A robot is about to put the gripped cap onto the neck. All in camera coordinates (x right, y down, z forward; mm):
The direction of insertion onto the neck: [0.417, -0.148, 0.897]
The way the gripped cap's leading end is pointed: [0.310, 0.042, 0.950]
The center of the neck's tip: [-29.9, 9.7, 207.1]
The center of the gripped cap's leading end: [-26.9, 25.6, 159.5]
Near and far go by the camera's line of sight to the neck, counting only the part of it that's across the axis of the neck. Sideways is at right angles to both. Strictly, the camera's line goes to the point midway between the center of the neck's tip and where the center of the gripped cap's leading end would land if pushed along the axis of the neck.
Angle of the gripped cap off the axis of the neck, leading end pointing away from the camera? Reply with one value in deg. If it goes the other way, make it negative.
10
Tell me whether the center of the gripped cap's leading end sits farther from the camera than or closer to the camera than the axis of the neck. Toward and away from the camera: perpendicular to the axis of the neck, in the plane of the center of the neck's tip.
Closer
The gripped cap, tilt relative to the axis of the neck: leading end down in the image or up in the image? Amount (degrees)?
8° down
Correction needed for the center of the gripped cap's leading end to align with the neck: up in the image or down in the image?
Up
